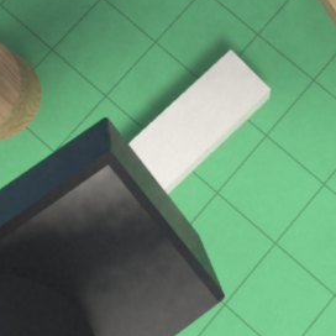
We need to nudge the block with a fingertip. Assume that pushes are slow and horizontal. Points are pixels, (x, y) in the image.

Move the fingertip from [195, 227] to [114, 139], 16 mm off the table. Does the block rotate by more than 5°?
Yes.
